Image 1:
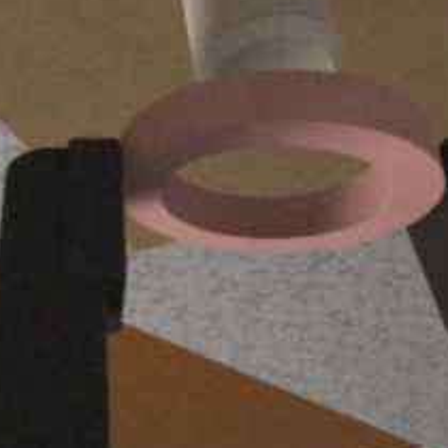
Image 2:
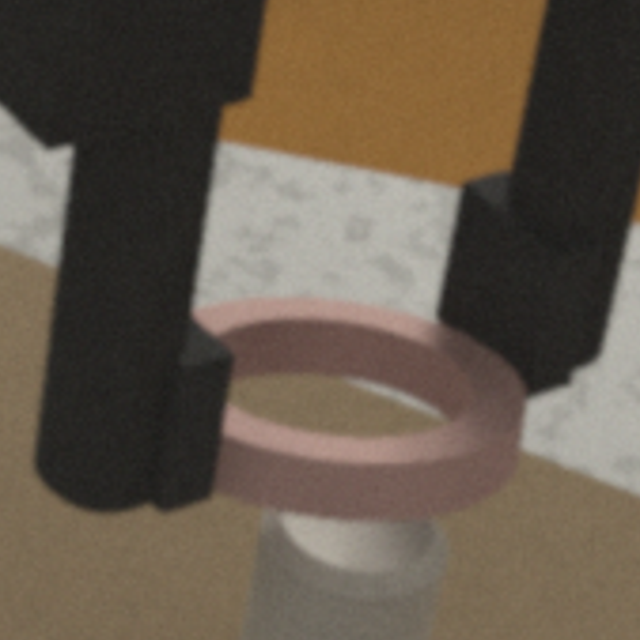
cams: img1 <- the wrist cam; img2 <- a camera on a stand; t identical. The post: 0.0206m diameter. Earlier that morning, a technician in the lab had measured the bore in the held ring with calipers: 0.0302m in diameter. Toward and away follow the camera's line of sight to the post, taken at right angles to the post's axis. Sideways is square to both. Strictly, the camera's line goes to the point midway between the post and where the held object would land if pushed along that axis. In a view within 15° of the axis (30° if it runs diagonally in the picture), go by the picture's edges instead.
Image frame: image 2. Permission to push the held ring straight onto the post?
No. Tilt the held ring's tail end 3° to the right and 11° toward the viewer, pivoting on its leading end. Shift the held ring 5.1 mm to the right and 5.9 mm toward the viewer. Then push it straight on.
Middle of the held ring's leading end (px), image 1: (267, 153)
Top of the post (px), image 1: (272, 81)
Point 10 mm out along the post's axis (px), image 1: (287, 136)
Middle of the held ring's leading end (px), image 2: (326, 433)
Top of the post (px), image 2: (357, 522)
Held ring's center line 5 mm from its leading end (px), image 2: (331, 392)
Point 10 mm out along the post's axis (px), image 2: (371, 450)
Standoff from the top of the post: 6.6 mm
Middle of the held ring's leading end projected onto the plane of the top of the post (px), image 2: (317, 480)
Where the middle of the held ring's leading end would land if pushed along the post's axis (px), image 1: (258, 117)

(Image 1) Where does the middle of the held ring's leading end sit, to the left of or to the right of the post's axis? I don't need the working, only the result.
Left

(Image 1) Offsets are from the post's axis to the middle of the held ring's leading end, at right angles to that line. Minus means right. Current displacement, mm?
3.1 mm
